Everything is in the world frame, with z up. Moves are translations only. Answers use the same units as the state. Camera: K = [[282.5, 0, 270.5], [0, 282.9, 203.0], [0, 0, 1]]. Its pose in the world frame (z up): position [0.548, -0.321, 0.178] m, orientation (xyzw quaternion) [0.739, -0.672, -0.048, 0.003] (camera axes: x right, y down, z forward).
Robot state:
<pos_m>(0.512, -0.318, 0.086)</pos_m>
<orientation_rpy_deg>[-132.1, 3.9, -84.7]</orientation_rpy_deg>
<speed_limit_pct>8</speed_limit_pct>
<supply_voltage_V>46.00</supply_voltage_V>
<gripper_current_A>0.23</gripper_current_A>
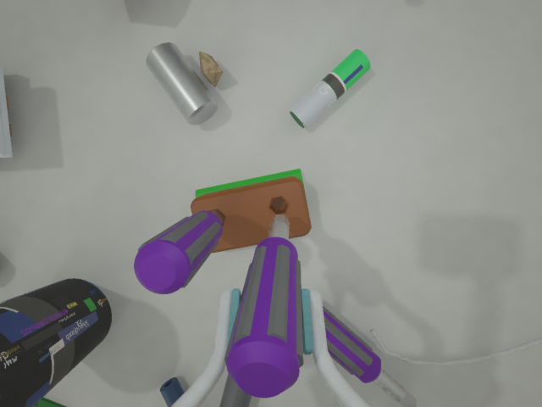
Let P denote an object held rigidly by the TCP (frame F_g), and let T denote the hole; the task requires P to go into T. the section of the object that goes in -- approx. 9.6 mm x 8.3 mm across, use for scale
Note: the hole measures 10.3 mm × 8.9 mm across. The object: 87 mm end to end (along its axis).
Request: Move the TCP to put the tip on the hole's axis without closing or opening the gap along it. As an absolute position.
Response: (0.517, -0.317, 0.087)

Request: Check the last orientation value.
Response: [-132.1, 3.9, -84.7]
